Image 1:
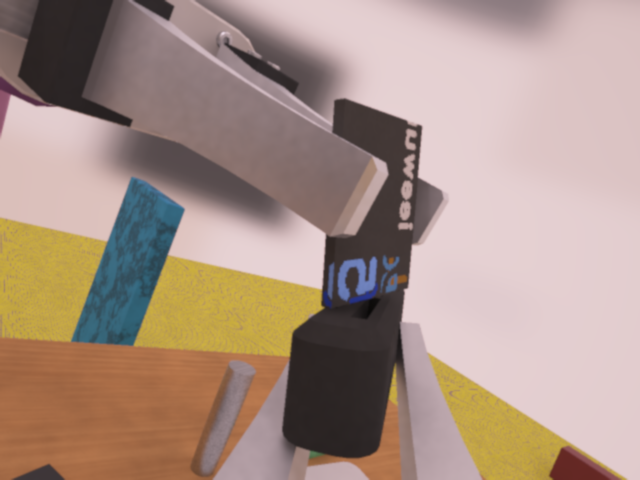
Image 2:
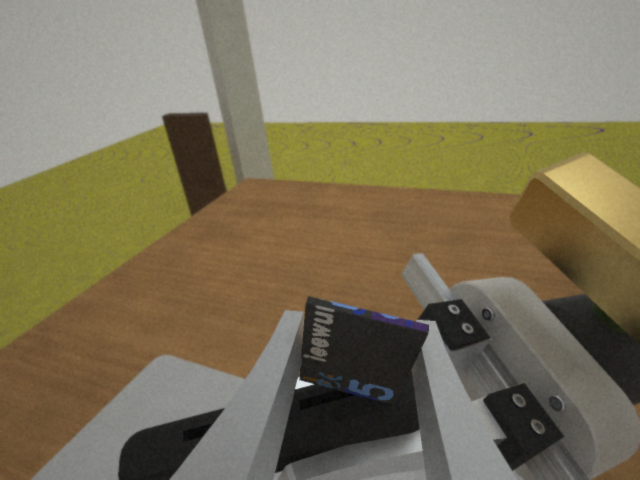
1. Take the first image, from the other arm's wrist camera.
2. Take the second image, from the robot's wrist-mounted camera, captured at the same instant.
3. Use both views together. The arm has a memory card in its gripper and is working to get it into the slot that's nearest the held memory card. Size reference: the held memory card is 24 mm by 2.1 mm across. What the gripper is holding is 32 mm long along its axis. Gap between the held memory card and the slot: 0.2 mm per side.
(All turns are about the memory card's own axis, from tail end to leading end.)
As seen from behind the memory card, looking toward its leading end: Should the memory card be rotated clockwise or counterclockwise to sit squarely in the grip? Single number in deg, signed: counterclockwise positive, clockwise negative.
6.9
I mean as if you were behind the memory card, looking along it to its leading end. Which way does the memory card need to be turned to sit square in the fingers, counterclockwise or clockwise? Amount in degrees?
6.9 deg counterclockwise
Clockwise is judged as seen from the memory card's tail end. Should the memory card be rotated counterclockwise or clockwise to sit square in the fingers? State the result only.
Counterclockwise
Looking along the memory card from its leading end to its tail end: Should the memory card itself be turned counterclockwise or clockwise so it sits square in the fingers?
Clockwise
